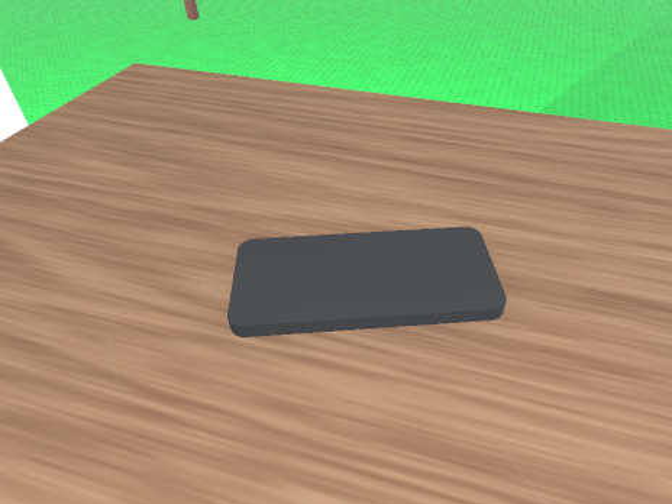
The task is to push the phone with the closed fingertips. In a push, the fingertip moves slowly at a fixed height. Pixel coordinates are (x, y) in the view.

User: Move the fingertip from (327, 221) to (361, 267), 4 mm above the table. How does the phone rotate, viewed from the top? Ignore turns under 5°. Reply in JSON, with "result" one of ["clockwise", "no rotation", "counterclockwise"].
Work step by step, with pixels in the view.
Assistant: In the view, it goes mostly down.
The center of mass is at (365, 276).
The push's line passes through the center of mass.
Pushing down, through the center of mass, slides it with almost no turn.
Answer: {"result": "no rotation"}
